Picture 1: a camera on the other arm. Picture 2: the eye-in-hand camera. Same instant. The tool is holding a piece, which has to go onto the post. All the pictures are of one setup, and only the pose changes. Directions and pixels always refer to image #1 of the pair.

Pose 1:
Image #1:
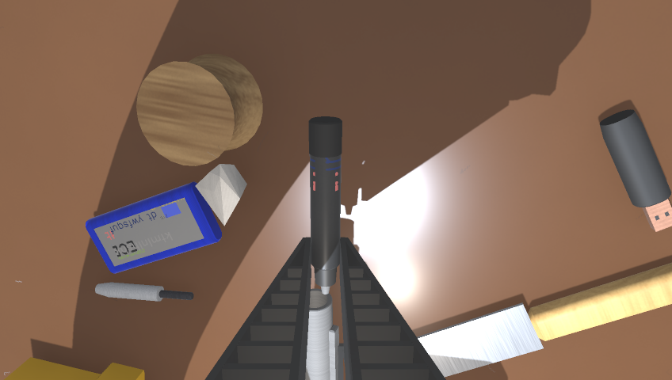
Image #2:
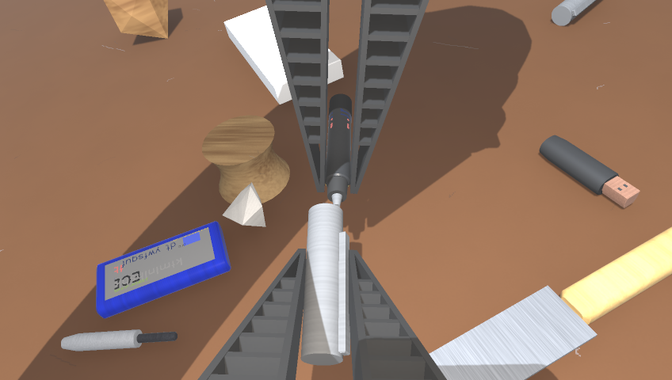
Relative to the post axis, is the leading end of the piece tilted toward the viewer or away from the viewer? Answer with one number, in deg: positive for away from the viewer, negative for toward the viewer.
-5
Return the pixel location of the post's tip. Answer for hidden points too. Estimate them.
(325, 292)
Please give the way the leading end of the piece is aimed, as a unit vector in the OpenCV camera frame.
[-0.02, -0.90, -0.44]
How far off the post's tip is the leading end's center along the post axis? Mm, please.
3.2 mm

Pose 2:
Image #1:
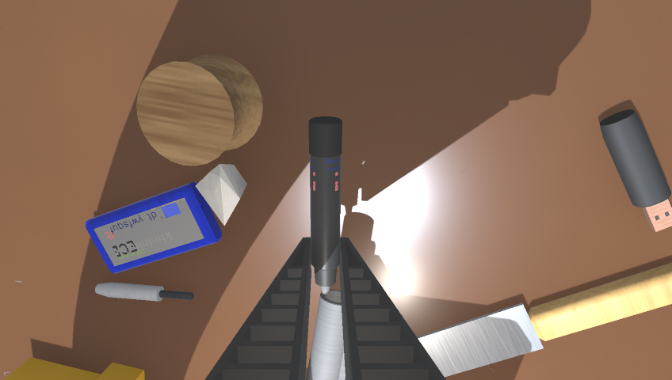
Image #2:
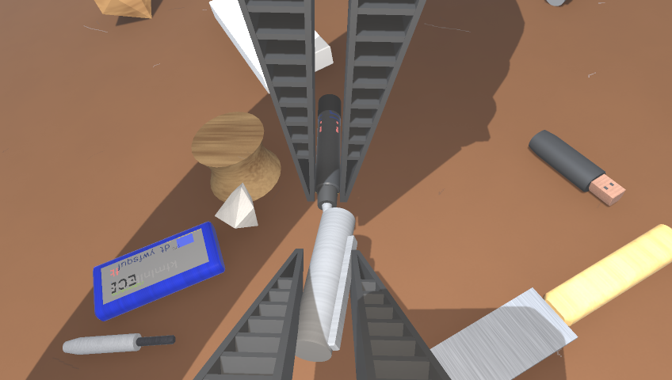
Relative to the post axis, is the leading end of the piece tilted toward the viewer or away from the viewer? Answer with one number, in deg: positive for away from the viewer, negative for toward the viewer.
9
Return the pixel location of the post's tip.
(325, 292)
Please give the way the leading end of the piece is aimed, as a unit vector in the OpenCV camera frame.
[0.15, -0.97, -0.21]
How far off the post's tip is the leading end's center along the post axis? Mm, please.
1.6 mm

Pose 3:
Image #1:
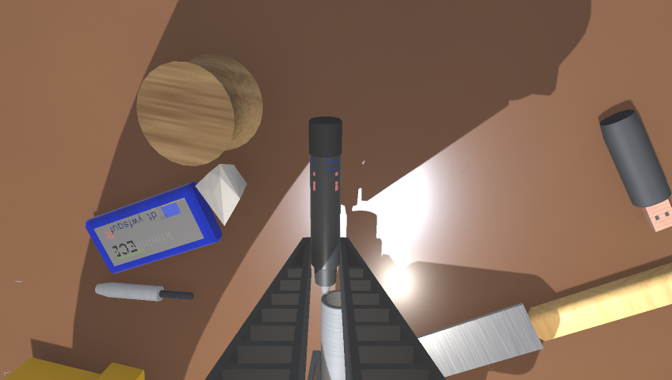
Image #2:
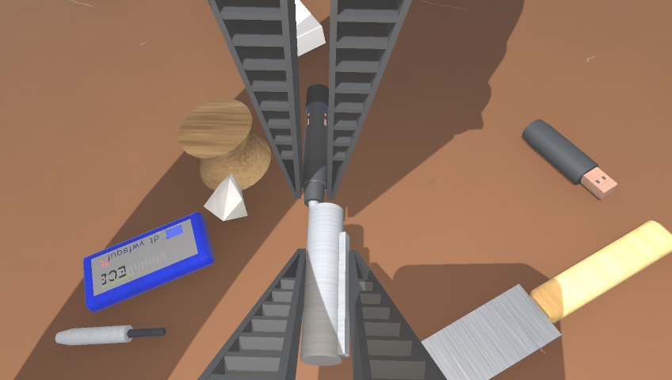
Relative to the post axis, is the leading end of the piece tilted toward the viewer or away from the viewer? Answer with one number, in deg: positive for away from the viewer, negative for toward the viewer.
2
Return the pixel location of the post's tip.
(325, 292)
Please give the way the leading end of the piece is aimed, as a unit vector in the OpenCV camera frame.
[0.01, -0.95, -0.32]
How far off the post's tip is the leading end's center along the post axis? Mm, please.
0.6 mm

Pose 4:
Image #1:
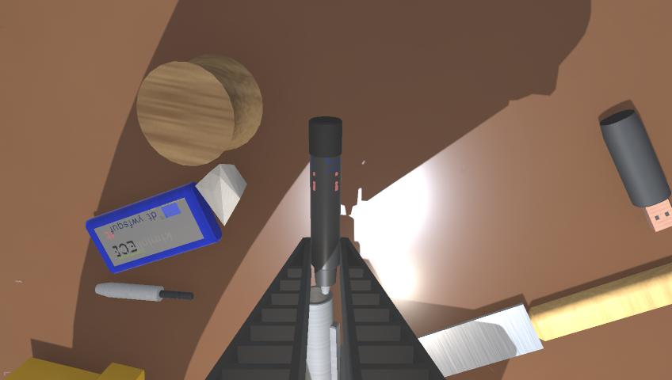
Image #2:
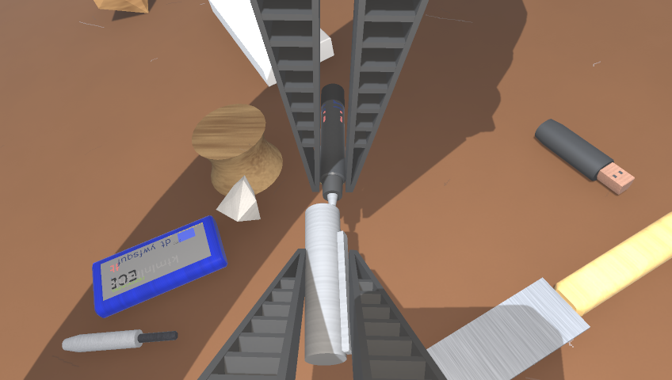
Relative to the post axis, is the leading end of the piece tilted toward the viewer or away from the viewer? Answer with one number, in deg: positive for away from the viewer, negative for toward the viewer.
0
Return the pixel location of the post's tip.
(325, 292)
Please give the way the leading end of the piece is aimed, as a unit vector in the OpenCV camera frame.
[-0.03, -0.93, -0.36]
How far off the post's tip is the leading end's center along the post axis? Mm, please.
2.0 mm

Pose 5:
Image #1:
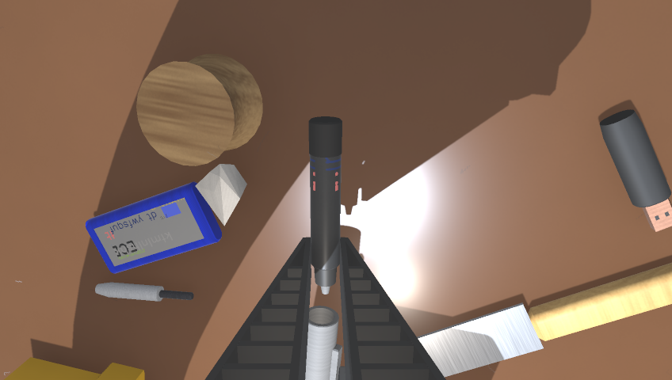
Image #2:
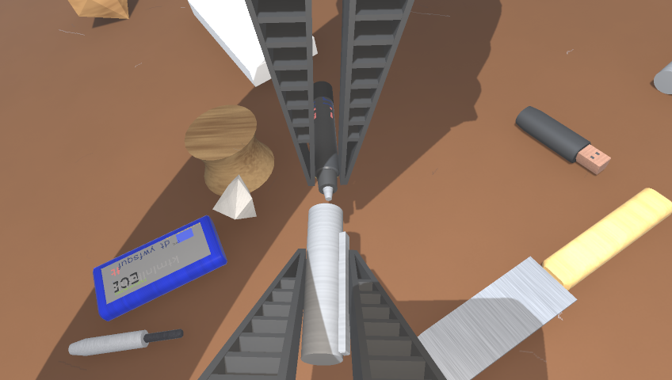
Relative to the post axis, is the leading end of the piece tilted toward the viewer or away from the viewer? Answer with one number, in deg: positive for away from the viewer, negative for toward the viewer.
0
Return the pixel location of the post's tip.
(325, 292)
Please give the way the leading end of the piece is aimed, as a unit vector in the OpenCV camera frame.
[0.07, -0.93, -0.36]
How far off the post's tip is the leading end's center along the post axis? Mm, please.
8.5 mm
